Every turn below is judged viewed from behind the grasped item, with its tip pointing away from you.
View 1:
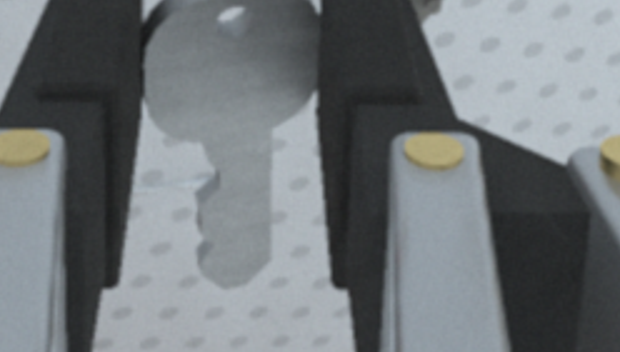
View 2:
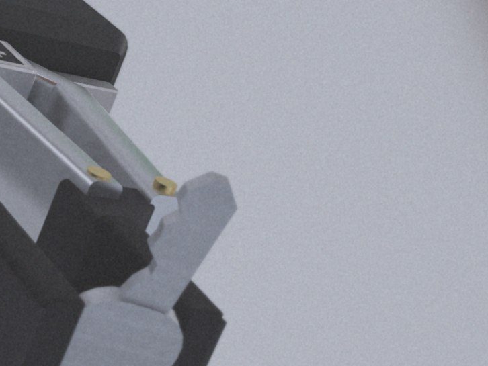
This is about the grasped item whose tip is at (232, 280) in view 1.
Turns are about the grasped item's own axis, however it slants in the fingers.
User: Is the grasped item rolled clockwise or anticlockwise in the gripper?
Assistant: anticlockwise

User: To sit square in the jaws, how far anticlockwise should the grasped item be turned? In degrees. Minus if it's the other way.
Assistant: -15.6
